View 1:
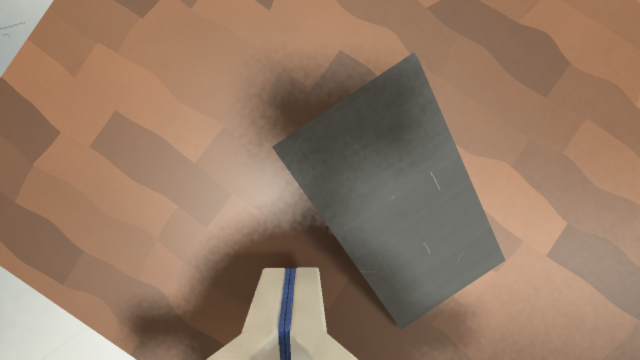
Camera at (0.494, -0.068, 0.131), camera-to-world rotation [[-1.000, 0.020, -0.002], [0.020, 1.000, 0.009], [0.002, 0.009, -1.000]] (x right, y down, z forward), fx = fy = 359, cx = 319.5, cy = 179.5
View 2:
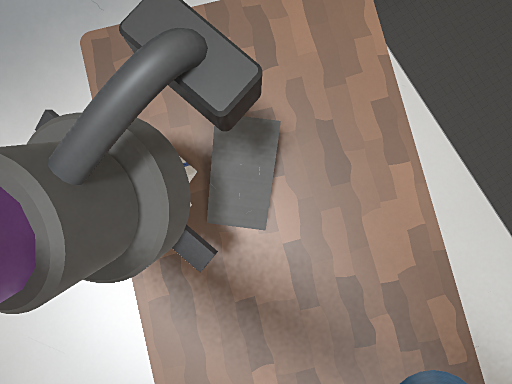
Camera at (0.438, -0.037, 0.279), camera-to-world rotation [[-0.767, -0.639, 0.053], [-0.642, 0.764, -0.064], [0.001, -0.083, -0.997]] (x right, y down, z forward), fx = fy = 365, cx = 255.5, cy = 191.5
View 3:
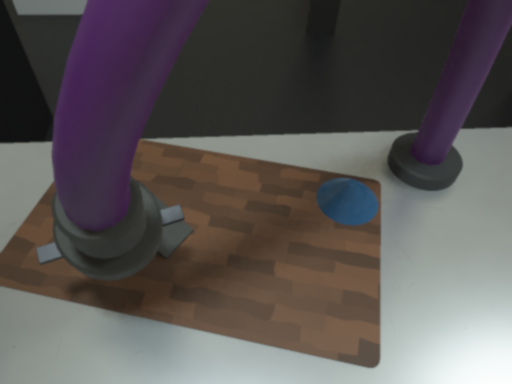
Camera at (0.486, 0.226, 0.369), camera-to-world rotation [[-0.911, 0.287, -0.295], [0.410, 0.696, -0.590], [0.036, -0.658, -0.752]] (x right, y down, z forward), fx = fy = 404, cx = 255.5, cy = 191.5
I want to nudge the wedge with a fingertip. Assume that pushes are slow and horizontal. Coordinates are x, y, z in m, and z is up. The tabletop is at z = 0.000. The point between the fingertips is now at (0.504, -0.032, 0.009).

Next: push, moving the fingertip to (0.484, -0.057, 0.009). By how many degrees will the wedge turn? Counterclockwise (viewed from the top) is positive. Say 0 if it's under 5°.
0

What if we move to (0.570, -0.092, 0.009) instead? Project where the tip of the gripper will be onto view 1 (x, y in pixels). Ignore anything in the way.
(93, 110)

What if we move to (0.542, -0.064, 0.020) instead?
(163, 194)

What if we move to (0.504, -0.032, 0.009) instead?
(290, 283)
